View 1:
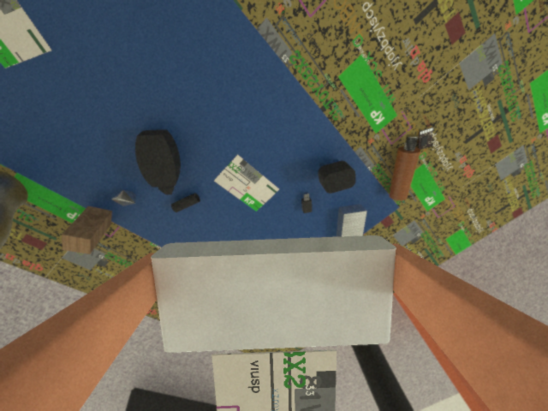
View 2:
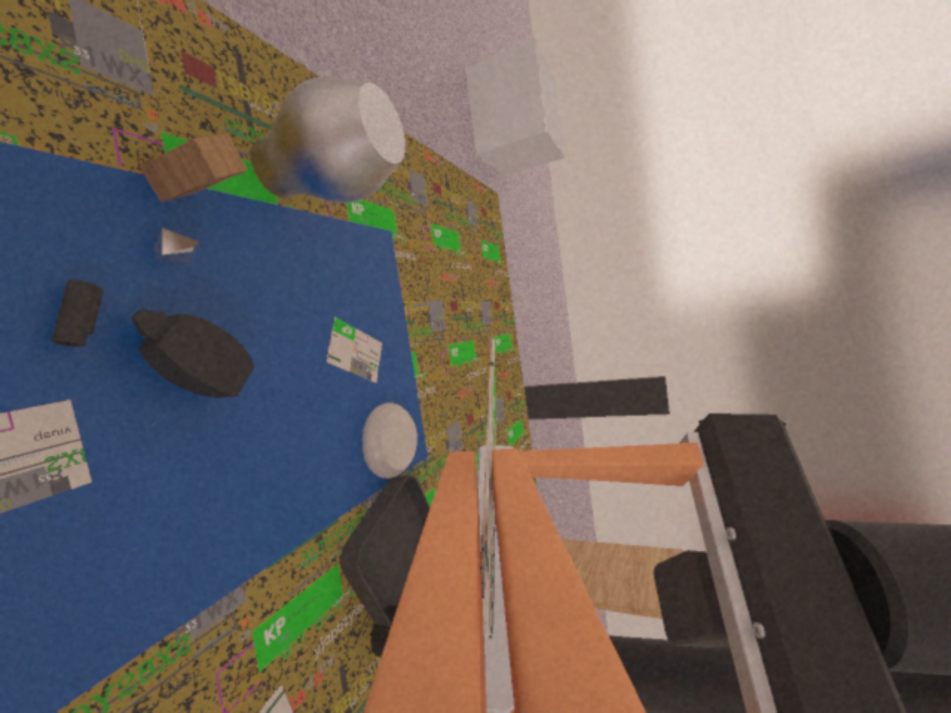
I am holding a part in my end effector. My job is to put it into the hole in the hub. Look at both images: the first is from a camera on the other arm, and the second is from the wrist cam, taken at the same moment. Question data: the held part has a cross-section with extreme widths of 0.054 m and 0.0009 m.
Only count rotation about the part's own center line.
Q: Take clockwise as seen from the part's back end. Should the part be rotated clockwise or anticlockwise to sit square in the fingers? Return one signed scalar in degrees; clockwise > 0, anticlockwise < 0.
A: -6
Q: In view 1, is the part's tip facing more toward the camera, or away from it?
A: Toward
